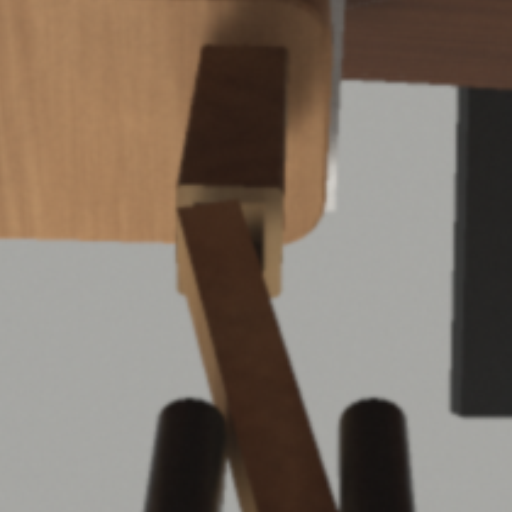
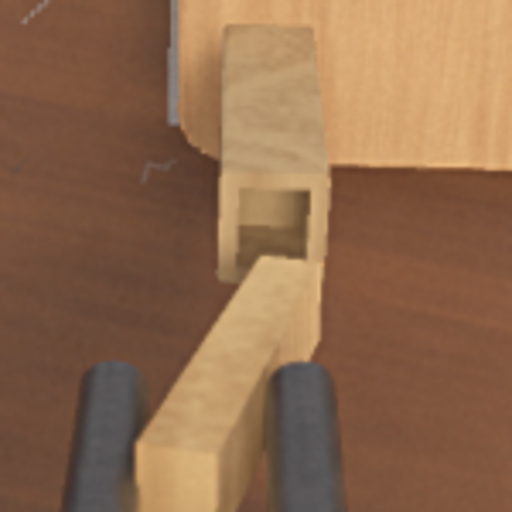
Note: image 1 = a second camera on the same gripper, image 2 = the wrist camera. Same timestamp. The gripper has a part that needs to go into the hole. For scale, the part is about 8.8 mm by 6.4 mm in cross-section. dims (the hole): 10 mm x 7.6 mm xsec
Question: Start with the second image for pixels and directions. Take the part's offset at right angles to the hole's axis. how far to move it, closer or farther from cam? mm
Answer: closer, 5 mm

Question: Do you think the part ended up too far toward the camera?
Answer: No

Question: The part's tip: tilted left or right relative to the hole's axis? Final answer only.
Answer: Right

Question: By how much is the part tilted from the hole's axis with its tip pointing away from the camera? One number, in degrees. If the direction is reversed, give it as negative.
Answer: 13

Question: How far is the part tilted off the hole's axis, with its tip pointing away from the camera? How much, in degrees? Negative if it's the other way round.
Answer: 13

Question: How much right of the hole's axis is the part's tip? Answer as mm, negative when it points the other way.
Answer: 1

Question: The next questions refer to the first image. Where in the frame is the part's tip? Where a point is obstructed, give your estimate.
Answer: (208, 235)

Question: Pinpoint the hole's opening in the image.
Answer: (229, 242)

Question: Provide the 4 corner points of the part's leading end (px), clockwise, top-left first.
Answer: (176, 207), (238, 198), (239, 261), (179, 270)

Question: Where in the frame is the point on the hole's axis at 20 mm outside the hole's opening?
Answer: (218, 349)

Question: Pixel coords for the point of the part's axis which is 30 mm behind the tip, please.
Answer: (273, 461)

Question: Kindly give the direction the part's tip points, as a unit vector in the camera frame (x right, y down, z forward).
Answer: [-0.24, -0.63, 0.74]

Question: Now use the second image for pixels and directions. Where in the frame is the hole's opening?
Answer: (273, 229)

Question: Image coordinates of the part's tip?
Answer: (289, 298)

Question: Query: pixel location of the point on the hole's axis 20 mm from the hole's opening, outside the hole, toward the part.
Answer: (277, 341)

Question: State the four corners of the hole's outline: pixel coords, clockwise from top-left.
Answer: (238, 188), (311, 190), (306, 269), (235, 267)

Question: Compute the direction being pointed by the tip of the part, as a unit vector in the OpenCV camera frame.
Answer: [0.24, -0.27, 0.93]

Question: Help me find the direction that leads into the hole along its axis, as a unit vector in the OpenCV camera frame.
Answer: [0.00, -0.47, 0.88]

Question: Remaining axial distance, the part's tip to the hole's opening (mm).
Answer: 6 mm

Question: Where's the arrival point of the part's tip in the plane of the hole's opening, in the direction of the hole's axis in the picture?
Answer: (288, 265)

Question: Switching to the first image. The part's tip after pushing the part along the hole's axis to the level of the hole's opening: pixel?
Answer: (212, 205)

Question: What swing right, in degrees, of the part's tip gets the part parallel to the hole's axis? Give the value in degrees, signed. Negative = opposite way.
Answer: 16

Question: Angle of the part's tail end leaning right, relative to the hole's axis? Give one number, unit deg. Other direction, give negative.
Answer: 16
